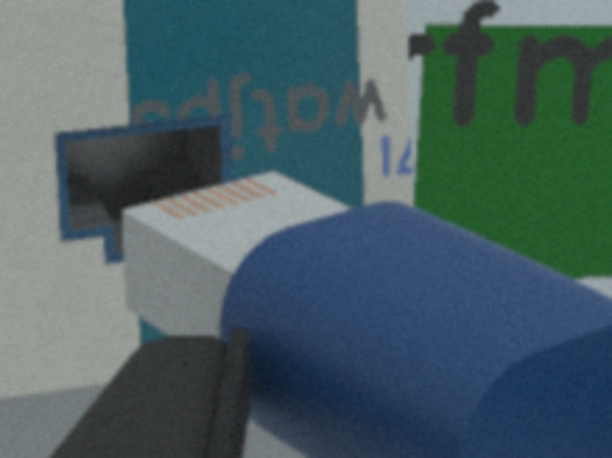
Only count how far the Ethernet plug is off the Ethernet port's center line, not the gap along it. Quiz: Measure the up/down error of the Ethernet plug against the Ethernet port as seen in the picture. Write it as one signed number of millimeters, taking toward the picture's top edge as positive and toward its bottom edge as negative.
+2.0 mm
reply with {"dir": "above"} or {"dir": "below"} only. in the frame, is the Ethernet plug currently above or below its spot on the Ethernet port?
{"dir": "above"}
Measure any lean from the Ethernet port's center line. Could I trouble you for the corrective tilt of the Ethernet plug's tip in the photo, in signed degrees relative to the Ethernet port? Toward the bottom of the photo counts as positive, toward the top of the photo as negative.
+2°
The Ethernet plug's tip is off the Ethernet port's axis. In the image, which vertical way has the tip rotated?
Up
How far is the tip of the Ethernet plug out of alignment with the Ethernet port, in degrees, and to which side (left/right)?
20 degrees, left
